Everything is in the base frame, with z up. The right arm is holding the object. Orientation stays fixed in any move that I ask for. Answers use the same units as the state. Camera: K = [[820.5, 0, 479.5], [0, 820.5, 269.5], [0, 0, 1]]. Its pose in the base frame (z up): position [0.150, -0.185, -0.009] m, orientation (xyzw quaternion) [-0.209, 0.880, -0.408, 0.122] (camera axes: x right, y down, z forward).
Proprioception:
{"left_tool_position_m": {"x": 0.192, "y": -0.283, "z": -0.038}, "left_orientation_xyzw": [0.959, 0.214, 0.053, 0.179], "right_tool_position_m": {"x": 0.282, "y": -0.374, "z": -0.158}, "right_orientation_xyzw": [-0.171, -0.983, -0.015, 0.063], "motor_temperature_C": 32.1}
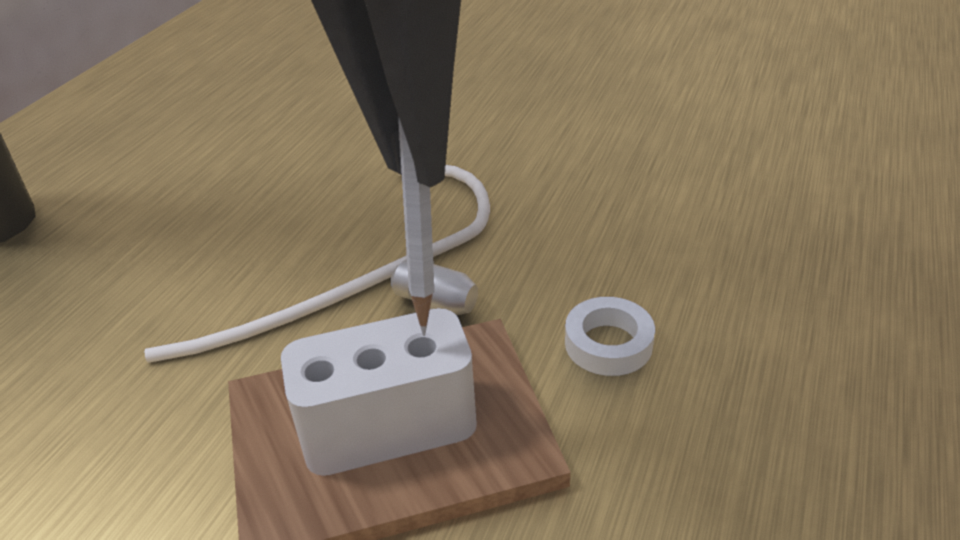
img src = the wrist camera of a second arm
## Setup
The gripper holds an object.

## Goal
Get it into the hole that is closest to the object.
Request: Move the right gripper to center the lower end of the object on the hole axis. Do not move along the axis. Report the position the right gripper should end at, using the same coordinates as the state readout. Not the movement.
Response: {"x": 0.284, "y": -0.375, "z": -0.158}
